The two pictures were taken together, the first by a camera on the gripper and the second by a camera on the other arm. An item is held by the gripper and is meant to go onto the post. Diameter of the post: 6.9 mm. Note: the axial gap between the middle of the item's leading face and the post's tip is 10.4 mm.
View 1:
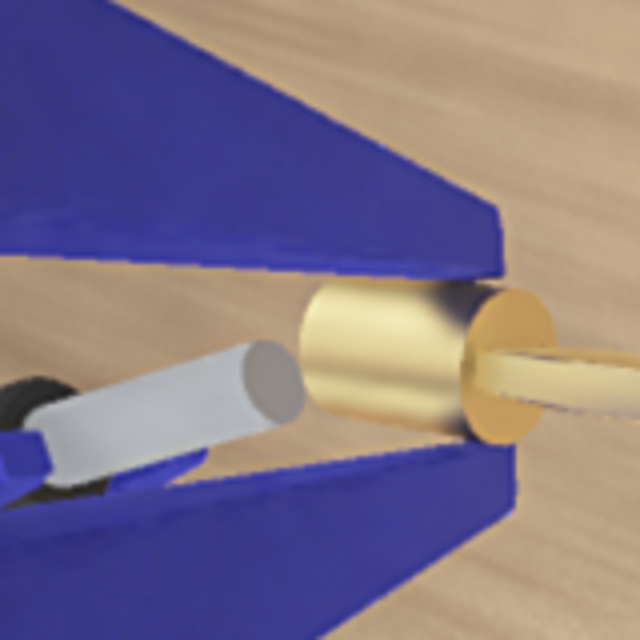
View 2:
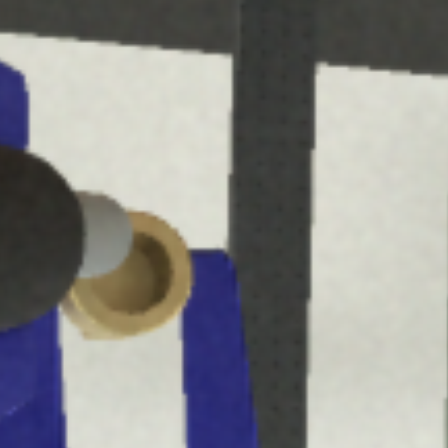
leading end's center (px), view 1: [352, 342]
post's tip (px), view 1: [274, 381]
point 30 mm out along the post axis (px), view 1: [607, 283]
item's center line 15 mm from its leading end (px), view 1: [520, 368]
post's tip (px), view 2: [90, 234]
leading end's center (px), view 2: [131, 272]
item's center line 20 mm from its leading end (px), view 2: [107, 286]
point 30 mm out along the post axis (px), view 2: [172, 232]
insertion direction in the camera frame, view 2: [-0.05, 0.01, -1.00]
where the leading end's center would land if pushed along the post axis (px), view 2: [99, 276]
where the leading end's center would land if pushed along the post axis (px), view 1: [241, 376]
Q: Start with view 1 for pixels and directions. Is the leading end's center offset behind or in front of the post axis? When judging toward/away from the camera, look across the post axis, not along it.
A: in front
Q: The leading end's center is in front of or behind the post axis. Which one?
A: in front
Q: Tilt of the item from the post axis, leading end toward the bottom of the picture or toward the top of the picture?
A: up
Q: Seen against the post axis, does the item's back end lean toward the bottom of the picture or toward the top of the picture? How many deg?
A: 20° down
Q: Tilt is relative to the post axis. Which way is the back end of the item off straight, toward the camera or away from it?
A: Toward the camera, by 9°.
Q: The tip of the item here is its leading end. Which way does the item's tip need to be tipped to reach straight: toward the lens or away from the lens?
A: Toward the lens, by 9°.
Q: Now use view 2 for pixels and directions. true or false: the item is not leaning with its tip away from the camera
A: true
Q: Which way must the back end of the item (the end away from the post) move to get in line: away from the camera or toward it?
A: Toward it
